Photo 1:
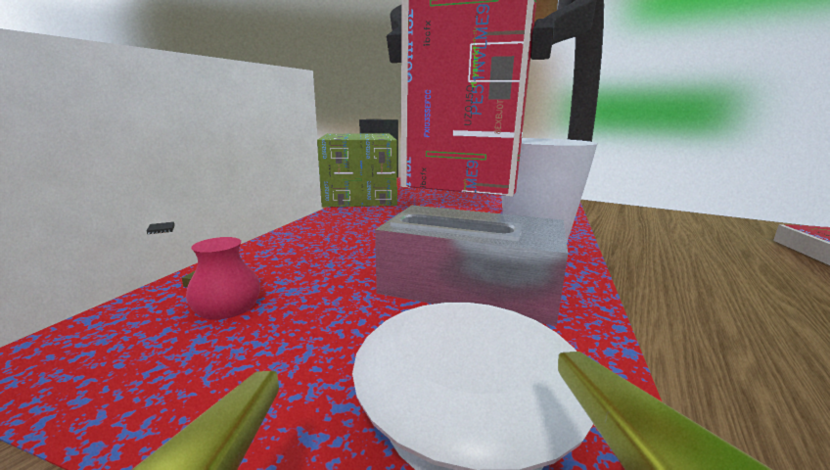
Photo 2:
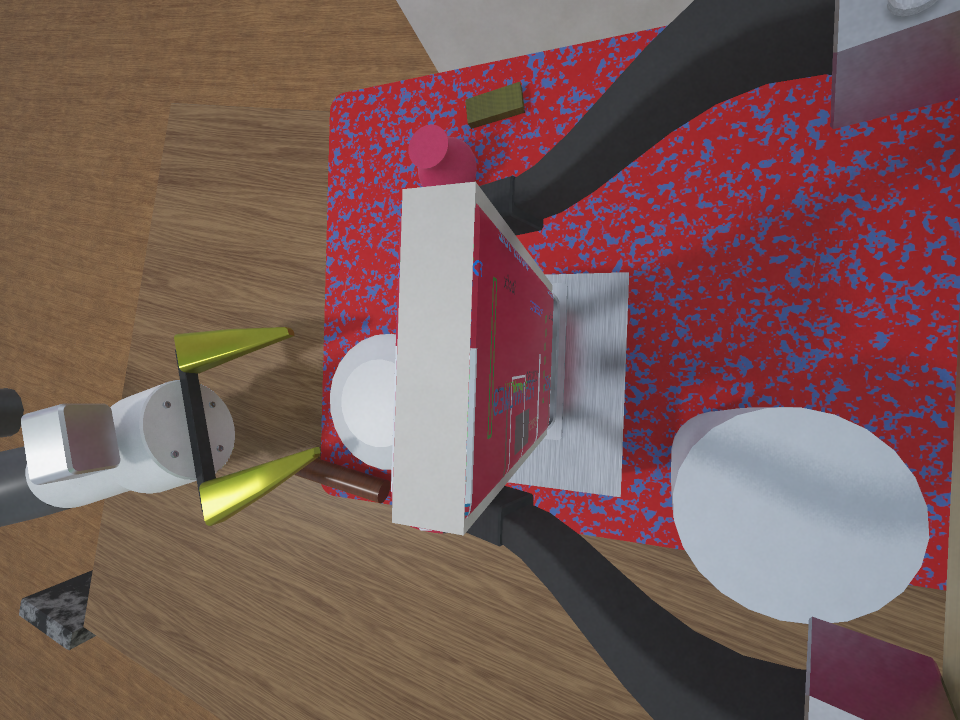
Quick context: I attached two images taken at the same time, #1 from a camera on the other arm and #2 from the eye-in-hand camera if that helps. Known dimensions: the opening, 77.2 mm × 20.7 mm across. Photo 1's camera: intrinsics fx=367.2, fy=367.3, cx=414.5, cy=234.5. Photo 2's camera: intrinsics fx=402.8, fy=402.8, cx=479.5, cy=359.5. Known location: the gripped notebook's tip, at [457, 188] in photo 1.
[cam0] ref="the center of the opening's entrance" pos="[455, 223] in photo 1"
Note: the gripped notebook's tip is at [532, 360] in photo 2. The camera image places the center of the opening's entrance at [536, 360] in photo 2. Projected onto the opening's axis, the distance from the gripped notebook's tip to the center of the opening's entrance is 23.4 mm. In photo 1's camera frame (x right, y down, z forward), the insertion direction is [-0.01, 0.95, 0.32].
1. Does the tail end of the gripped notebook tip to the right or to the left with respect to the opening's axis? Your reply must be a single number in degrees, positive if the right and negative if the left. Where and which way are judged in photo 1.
0

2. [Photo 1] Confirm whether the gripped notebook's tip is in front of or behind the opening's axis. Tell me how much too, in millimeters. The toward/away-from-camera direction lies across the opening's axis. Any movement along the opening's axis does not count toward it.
1.9 mm behind
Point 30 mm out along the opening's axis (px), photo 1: [458, 179]
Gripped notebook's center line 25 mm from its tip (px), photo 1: [460, 150]
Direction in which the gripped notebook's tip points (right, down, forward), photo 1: [-0.02, 0.95, 0.32]
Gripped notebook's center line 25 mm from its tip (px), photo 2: [522, 360]
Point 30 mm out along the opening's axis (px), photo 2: [526, 360]
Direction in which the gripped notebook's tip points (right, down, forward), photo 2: [0.30, 0.00, 0.95]
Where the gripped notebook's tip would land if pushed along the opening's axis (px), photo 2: [540, 360]
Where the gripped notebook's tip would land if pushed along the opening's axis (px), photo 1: [456, 222]
